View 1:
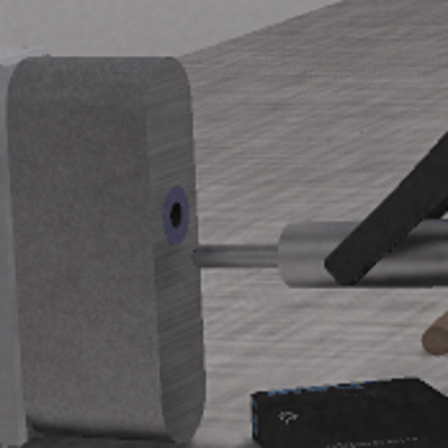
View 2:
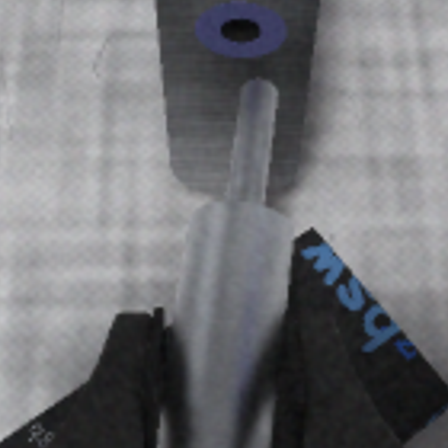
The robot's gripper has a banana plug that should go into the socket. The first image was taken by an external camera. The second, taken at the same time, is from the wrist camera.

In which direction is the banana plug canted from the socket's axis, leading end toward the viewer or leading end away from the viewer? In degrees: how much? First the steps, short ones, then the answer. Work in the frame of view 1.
If it were straight, the banana plug would be seen about 64° from end-on
It's seen about 59° from end-on
Its tail end leans 64 - 59 = 5° toward the viewer, so its leading end points away from the viewer
So: 5° away

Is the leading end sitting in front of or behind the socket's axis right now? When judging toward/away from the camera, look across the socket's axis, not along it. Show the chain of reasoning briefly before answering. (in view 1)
View 1: leading end at [196, 257], socket at [176, 215]
View 2: leading end at [260, 86], socket at [240, 30]
Let g be the gap along the axis, d the offset away from view 1's camera, and s the offset downward in view 1
s ≈ 6.7 mm
In view 1 it looks 3.5 mm out along the axis: 0.9 g + 0.44 d = 3.5
In view 2 it looks 2.4 mm across the axis (right is positive): 0.98 d - 0.18 s = 2.4
Solving: g = 2.1 mm, d = 3.7 mm
So: Behind

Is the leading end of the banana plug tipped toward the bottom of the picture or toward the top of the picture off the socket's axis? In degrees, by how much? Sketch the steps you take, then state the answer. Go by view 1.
Leading end at [196, 257]
30 mm back along its center line: [361, 254]
If it were straight, that would be at [368, 263]
The difference has a component of 8.5 px toward the top of the picture
At about 6.33 px/mm, that's 8.5 / 6.33 = 1.3 mm
Its tail end leans asin(1.3 / 30) = 2° that way, so its leading end points toward the bottom of the picture
So: 2° down
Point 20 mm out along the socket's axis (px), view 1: [289, 218]
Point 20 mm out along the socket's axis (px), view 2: [232, 199]
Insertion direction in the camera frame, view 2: [0.05, -0.92, 0.38]
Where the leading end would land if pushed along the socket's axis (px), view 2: [260, 70]
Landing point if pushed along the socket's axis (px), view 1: [184, 256]
